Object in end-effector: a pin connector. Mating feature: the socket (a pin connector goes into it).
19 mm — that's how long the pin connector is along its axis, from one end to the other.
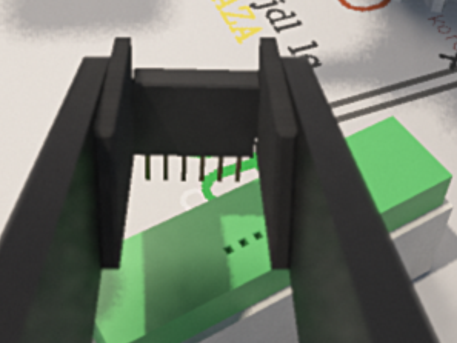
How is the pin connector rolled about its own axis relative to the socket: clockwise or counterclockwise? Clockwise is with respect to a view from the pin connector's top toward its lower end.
Clockwise
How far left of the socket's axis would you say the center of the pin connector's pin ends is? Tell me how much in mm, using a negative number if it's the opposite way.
11.1
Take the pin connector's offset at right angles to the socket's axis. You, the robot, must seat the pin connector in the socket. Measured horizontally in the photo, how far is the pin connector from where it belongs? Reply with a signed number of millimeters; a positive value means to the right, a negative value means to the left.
-11.1 mm
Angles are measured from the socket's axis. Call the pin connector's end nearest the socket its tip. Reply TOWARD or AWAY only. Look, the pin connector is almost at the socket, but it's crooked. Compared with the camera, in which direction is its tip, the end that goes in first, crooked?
TOWARD
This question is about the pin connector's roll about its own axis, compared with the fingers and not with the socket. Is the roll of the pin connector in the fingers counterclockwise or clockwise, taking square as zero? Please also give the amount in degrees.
0°
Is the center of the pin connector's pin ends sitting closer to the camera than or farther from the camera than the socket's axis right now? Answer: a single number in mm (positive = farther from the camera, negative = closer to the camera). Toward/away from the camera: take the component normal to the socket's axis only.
0.4
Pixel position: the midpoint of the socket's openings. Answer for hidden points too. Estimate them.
[265, 231]
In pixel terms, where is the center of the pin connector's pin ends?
[192, 179]
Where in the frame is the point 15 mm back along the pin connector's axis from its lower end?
[195, 100]
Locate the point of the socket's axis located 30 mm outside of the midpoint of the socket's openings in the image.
[282, 92]
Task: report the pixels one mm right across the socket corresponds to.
6.7
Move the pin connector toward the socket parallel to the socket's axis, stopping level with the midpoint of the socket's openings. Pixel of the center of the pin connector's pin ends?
[191, 223]
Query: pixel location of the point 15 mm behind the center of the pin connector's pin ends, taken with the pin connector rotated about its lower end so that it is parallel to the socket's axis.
[194, 107]
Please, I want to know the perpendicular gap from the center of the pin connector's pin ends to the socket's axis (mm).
11.1 mm
